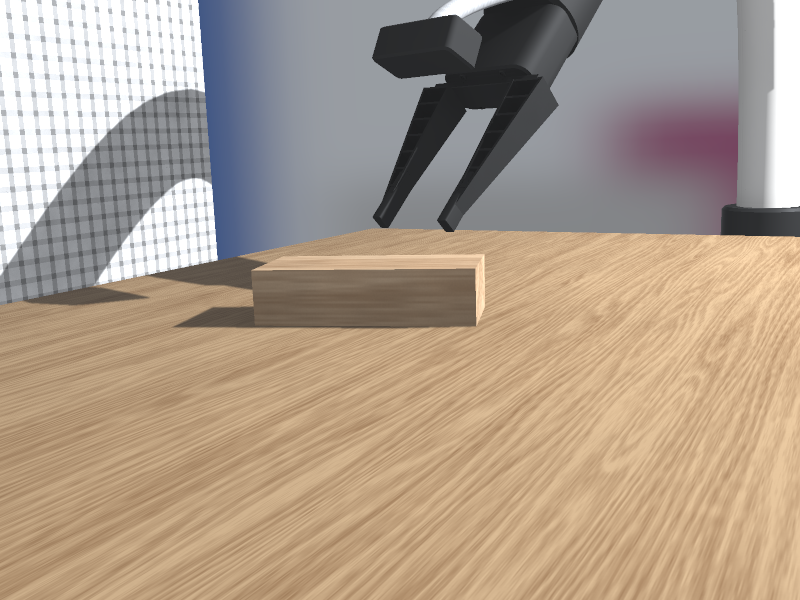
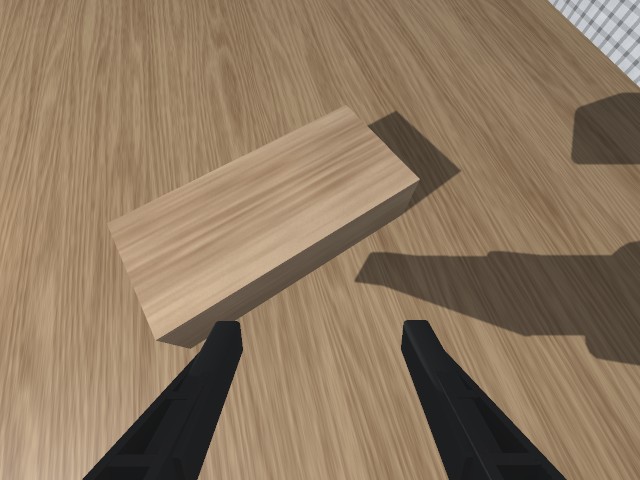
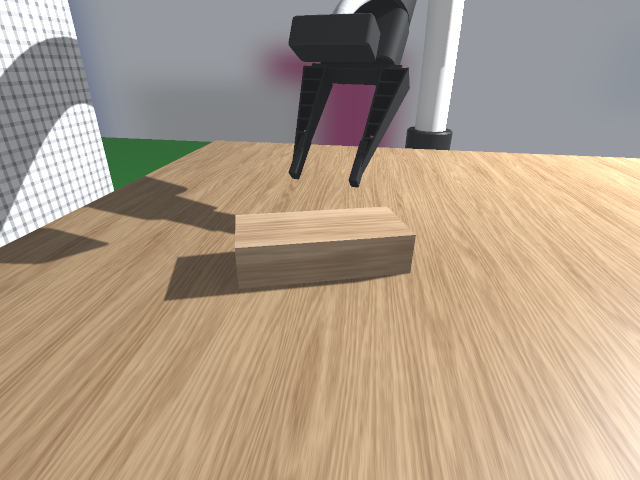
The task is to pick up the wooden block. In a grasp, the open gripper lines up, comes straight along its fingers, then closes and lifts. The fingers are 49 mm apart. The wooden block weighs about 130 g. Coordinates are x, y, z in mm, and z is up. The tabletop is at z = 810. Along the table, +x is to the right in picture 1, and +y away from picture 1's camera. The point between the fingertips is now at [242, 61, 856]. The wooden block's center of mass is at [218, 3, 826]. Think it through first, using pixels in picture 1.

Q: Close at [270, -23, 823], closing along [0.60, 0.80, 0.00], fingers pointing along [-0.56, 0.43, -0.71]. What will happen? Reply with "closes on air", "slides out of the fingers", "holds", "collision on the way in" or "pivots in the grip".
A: Open fingertips: [442, 306] and [491, 291]
Their height above the table: 13 mm
Way in: clear.
The fingers overlap it by 19 mm from their tips.
They meet a corner or a slope.
That's too steep for friction to hold.
Answer: slides out of the fingers
